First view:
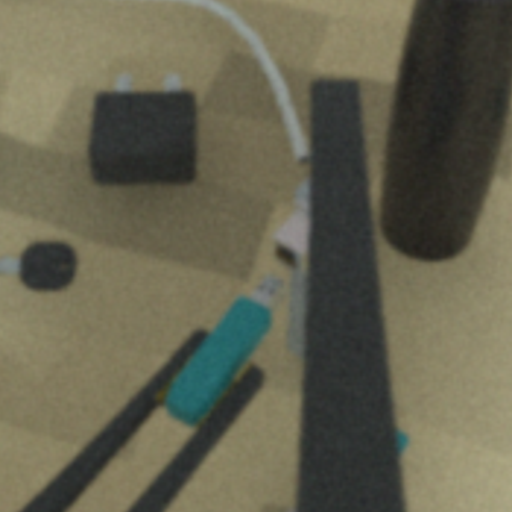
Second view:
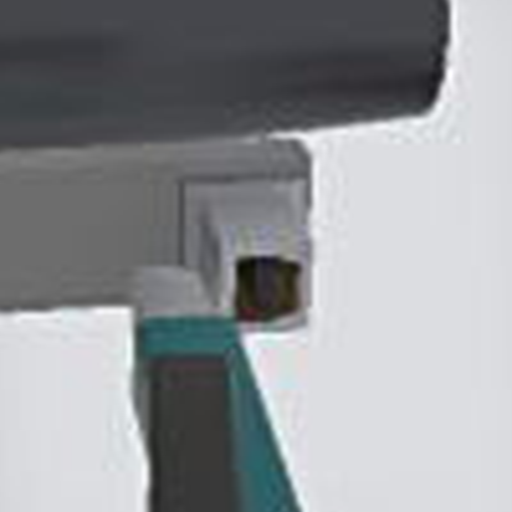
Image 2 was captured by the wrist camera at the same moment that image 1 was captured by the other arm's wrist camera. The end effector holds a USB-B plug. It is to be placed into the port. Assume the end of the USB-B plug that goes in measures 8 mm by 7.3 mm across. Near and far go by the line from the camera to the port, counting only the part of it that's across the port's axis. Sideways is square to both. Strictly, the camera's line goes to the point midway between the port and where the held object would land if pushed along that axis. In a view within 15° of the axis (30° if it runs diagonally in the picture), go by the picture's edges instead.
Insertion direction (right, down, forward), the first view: [0.61, -0.57, 0.54]
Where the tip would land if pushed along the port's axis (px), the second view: [159, 284]
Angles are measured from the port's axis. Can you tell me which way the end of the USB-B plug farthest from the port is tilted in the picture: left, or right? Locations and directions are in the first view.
Right
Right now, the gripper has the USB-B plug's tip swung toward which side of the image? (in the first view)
Left
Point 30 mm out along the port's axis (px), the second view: [333, 424]
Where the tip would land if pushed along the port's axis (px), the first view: [281, 277]
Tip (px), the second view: [164, 295]
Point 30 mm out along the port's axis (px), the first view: [221, 320]
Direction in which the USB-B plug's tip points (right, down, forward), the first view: [0.50, -0.63, 0.59]
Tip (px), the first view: [275, 283]
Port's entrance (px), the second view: [267, 289]
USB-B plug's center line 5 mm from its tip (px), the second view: [171, 321]
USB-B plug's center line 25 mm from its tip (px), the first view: [232, 342]
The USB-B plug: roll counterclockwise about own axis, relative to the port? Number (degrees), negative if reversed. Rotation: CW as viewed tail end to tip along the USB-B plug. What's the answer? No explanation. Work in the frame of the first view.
0
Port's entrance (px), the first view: [286, 255]
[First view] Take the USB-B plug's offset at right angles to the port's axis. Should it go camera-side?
Yes.
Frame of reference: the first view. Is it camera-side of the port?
No.
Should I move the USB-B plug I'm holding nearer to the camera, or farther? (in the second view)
I should move it farther.
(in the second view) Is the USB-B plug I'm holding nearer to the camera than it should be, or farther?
It's nearer than it should be.
